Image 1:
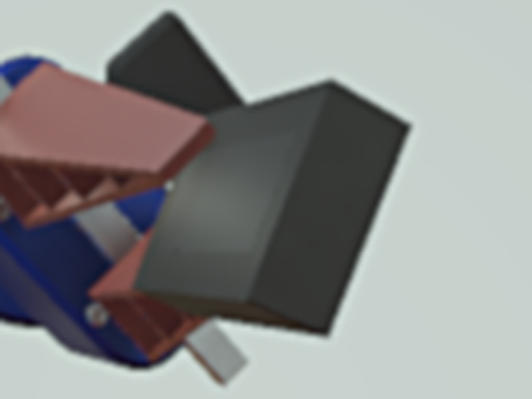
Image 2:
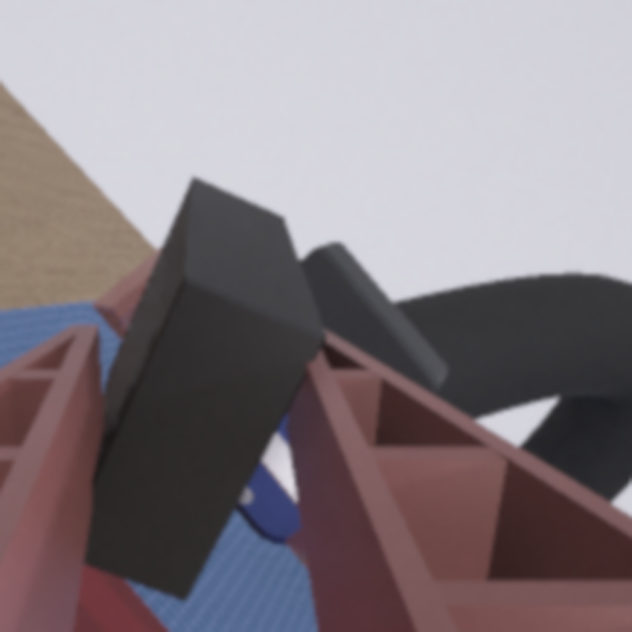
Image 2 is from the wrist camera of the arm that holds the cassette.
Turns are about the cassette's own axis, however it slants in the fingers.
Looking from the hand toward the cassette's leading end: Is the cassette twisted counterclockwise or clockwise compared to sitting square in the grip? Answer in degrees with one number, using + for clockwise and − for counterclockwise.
23.7

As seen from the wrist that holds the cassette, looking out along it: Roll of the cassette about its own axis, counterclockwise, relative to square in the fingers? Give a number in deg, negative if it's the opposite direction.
-23.7

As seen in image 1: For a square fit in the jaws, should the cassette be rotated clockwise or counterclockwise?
Clockwise
